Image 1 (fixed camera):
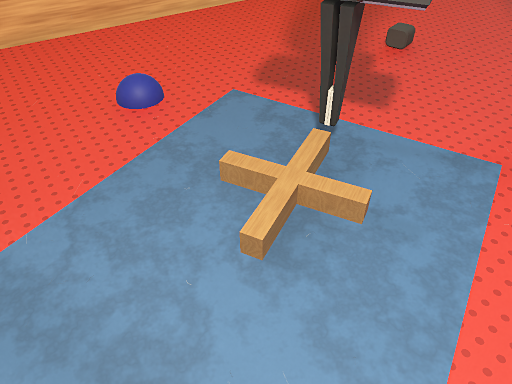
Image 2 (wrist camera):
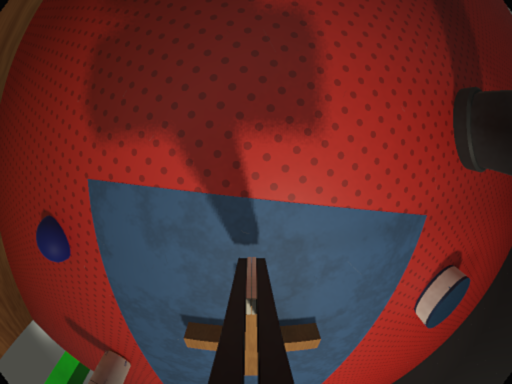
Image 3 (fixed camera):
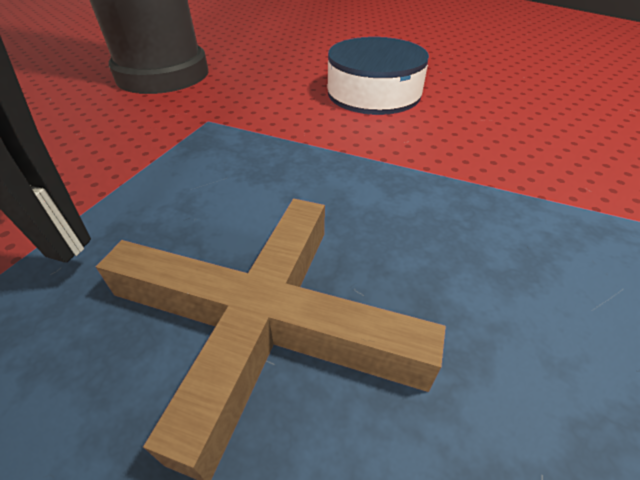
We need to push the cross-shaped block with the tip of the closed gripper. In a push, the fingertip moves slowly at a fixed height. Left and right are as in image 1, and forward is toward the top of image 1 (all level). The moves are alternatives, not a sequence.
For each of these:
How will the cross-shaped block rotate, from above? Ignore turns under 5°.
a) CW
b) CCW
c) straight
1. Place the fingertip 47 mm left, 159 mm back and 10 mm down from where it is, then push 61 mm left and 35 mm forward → a
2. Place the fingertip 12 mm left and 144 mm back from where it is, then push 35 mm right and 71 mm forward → b
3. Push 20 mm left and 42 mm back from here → c
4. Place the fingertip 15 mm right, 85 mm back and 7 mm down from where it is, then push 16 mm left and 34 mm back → a
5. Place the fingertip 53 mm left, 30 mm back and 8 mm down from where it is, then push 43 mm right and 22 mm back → a
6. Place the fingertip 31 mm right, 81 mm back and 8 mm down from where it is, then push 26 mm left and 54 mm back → a
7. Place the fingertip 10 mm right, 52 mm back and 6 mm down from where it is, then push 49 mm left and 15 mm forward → b
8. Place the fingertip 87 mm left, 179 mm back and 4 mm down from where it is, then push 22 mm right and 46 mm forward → c
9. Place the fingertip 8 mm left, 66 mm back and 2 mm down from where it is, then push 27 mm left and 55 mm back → a
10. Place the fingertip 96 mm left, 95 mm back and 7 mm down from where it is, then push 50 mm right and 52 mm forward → a
